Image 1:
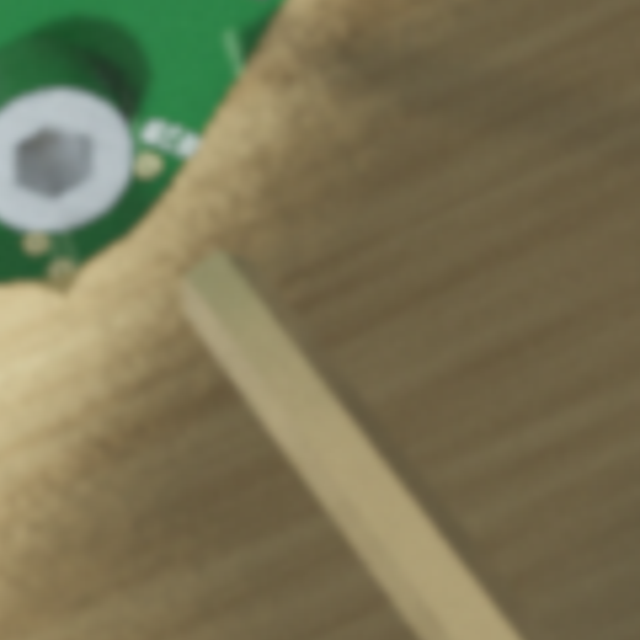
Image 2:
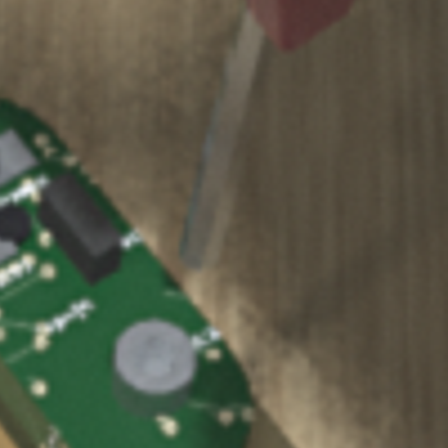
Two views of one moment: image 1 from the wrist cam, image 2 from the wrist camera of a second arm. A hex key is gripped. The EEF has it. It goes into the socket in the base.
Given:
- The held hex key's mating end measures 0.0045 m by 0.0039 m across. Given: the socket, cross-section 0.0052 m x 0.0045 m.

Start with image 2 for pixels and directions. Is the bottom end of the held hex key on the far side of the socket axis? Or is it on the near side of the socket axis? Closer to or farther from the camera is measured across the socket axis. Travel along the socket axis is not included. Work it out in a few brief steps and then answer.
Image 2: tip at (197, 257), socket at (155, 356)
Image 1: tip at (217, 282), socket at (52, 161)
Let g be the gap along the axis, d the offset away from image 2's camera, and s the offset to the right in image 2
s ≈ 2.5 mm
In image 2 it looks 11.3 mm out along the axis: 0.48 g + 0.88 d - 0.01 s = 11.3
In image 1 it looks 6.0 mm across the axis (right is positive): 1.0 d - 0.01 s = 6.0
Solving: g = 12.5 mm, d = 6.0 mm
Final answer: Far side
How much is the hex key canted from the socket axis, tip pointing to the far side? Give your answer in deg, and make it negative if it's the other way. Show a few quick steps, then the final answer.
If it were straight, the hex key would be seen about 31° from end-on
It's seen about 40° from end-on
Its rear end leans 40 - 31 = 9° to the far side, so its tip points to the near side
Final answer: -9
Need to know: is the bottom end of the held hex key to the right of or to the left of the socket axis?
Right
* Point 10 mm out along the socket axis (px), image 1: (86, 256)
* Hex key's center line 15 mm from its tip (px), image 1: (336, 442)
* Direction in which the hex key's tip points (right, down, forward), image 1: [-0.32, -0.43, 0.84]
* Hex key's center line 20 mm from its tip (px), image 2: (229, 136)
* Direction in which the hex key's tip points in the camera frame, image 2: [-0.10, 0.68, 0.73]
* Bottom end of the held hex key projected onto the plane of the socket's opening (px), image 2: (186, 313)
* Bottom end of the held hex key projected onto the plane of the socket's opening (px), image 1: (167, 163)
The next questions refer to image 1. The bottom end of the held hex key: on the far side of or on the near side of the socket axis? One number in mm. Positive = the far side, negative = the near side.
2.8
